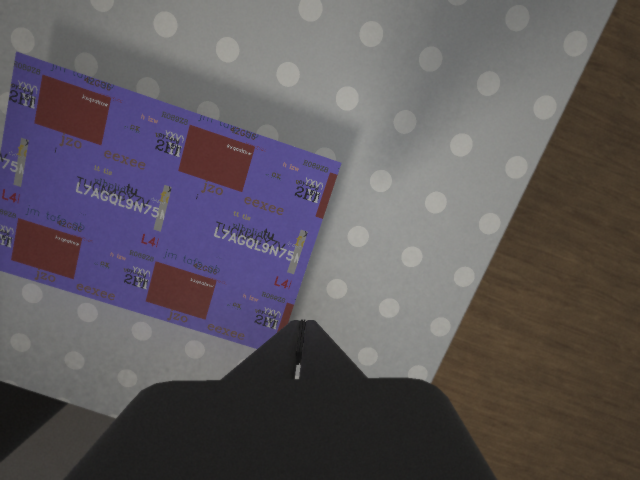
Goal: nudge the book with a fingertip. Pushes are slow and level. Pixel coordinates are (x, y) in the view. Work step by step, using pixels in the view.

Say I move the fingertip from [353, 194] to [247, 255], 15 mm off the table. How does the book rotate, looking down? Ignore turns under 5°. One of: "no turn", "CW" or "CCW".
Center of mass: [165, 214]
Looking along the push, its line passes 53 mm left of the center of mass.
Pushing on the left turns it clockwise.
Answer: CW
